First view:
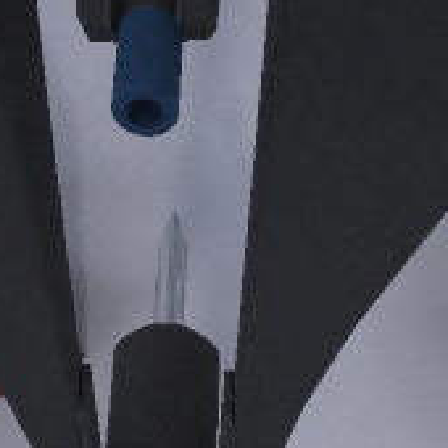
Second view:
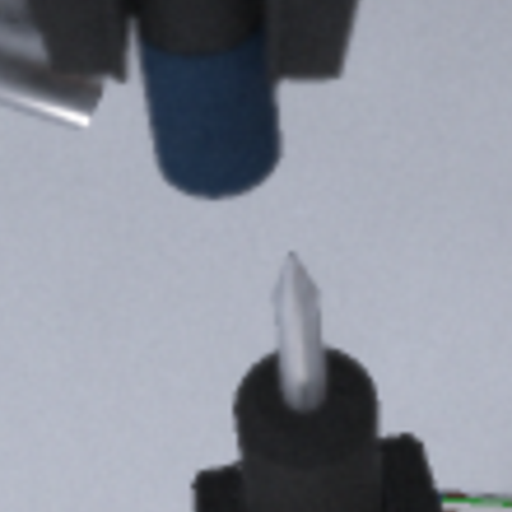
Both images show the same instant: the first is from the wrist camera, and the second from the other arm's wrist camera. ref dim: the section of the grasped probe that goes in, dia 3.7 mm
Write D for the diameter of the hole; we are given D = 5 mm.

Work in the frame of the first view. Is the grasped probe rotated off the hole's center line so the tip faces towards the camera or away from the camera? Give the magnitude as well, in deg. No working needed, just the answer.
0°
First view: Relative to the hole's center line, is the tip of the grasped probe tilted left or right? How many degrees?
0°
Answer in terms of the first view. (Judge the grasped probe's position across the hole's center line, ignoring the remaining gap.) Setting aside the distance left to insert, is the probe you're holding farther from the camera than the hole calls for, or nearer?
Farther
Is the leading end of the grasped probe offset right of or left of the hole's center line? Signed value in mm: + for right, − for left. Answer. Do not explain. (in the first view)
+4.7
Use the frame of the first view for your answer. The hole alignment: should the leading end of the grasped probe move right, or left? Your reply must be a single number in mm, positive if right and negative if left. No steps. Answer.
-4.7
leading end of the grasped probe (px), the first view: (175, 213)
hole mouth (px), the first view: (144, 113)
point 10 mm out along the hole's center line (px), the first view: (140, 171)
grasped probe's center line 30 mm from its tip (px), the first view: (163, 418)
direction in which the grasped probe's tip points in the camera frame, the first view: [0.02, -0.90, 0.43]
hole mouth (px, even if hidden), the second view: (219, 153)
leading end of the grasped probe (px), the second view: (291, 253)
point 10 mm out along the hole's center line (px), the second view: (230, 239)
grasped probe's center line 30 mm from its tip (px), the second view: (310, 455)
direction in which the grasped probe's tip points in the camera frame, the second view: [-0.04, -0.68, -0.73]
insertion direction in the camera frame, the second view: [-0.04, -0.68, -0.73]
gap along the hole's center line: 15.2 mm
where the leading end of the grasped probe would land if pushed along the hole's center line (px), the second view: (280, 125)
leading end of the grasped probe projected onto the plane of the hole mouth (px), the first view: (180, 124)
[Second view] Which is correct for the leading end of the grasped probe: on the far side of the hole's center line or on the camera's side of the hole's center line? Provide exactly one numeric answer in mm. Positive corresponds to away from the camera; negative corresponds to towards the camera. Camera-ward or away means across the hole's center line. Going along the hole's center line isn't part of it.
+1.9
